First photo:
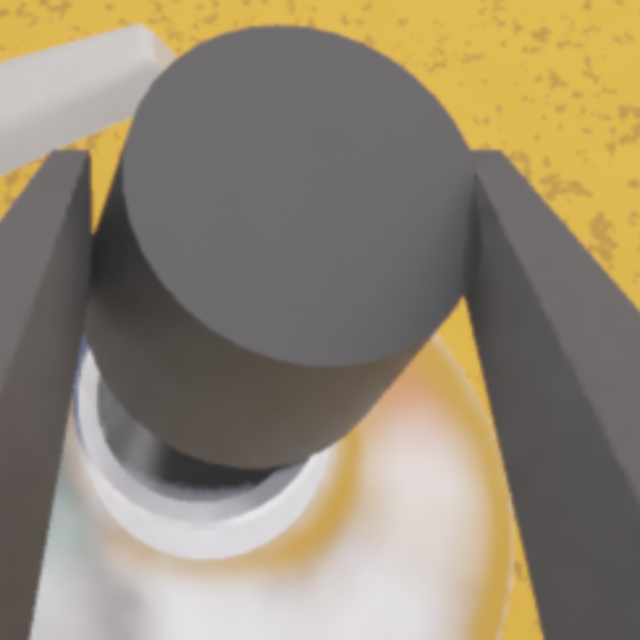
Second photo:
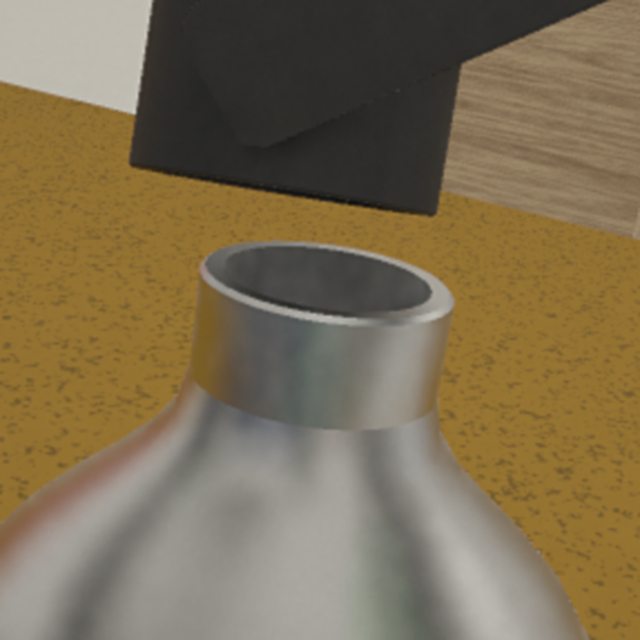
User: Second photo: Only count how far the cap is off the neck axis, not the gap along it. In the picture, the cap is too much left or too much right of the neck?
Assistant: Too much left
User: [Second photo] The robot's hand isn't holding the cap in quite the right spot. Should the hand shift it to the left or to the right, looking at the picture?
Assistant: It should shift it to the right.
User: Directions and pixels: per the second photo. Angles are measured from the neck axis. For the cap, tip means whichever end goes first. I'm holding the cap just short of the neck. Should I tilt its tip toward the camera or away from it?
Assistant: Away from the camera.
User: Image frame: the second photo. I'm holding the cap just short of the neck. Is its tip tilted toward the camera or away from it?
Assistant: Toward the camera.
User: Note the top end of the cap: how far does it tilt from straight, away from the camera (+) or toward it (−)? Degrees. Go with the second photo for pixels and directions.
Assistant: 14°
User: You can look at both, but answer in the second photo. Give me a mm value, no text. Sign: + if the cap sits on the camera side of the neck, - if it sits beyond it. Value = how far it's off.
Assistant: -4.9
